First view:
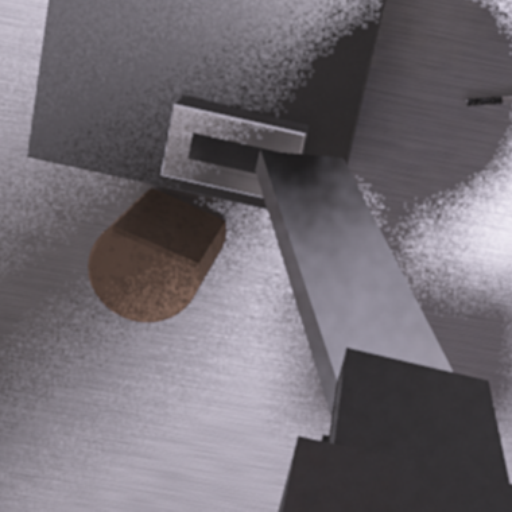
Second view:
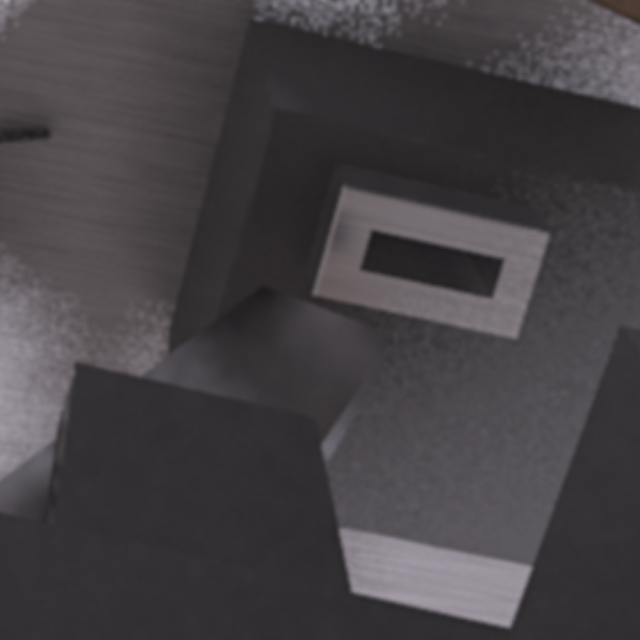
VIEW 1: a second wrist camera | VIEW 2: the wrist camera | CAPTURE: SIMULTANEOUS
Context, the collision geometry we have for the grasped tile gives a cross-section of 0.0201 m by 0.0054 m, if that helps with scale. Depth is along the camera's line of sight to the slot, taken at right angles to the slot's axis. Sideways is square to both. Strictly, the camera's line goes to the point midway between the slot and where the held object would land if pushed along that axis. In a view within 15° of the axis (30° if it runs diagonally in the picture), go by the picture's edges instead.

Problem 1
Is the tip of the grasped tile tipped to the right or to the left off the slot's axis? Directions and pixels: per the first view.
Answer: Left
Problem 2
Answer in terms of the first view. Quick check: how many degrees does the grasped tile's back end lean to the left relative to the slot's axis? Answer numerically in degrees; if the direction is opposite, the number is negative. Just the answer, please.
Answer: -19
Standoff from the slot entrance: 15.6 mm
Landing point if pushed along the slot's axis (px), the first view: x=307, y=146
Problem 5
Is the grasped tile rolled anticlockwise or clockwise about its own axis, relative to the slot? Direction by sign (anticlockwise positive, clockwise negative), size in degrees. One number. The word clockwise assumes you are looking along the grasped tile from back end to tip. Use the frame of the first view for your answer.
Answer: -1
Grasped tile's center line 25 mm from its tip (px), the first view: x=325, y=225
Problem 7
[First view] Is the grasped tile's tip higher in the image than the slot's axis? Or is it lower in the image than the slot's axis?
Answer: Higher
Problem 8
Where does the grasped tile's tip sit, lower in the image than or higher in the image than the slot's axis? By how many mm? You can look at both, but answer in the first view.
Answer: 2.2 mm higher
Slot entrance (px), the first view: x=232, y=155
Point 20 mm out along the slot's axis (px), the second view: x=461, y=327
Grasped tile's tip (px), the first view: x=300, y=163
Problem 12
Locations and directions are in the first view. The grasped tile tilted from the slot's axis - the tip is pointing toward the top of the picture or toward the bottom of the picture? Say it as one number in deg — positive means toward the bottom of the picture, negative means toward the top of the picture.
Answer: -15
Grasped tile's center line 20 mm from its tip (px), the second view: x=291, y=360
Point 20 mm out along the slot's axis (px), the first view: x=213, y=178
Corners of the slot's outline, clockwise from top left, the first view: x=192, y=132, x=277, y=151, x=272, y=177, x=187, y=158
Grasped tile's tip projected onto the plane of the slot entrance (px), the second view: x=309, y=278
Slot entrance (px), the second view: x=432, y=264
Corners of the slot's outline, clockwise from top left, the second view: x=371, y=229, x=505, y=258, x=492, y=299, x=359, y=270
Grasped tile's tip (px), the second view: x=322, y=327
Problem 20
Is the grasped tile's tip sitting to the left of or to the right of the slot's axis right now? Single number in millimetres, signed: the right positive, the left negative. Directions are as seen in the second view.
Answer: -18.8
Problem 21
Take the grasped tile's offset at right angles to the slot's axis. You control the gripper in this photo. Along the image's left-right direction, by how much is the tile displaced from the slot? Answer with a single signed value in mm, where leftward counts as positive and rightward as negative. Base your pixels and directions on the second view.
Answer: +18.8 mm
